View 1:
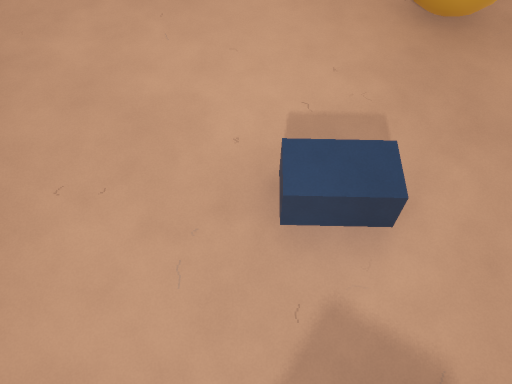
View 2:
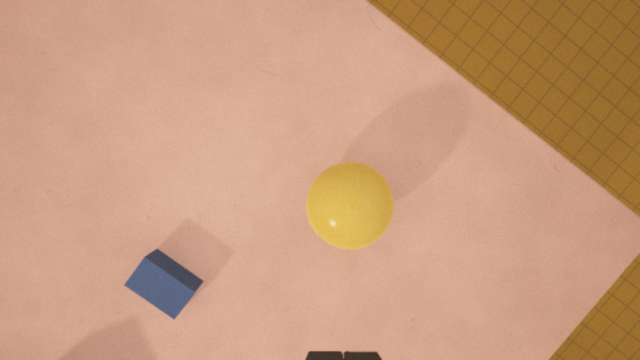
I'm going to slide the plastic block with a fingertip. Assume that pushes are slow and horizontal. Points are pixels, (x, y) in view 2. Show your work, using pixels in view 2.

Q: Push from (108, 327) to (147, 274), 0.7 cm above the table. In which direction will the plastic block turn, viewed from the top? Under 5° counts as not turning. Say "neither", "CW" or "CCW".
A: Center of mass: (165, 283)
Looking along the push, its line passes 1.7 cm left of the center of mass.
Pushing on the left turns it clockwise.
Answer: CW
